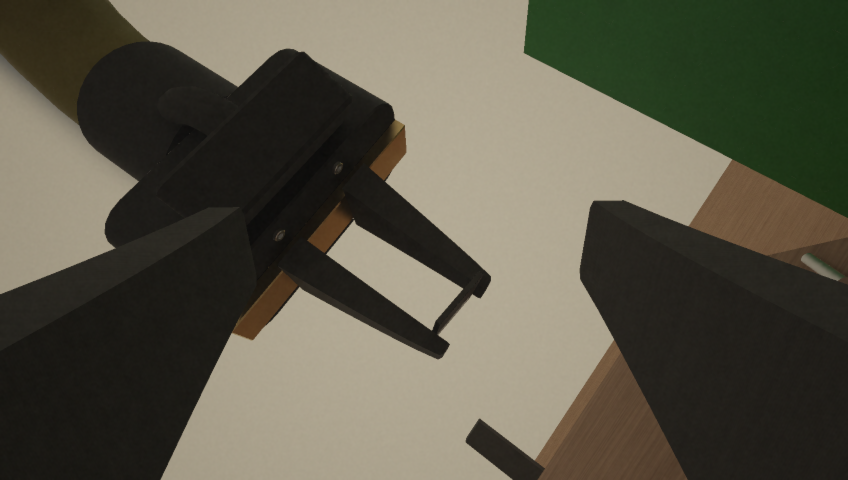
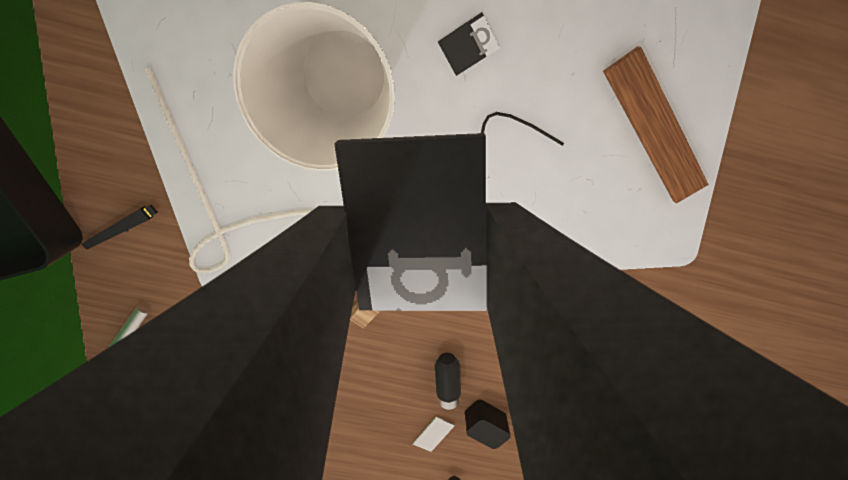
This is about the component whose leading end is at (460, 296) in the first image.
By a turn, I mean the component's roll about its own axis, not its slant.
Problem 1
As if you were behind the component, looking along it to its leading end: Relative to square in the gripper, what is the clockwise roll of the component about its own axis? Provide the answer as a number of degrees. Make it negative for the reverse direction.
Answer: -6
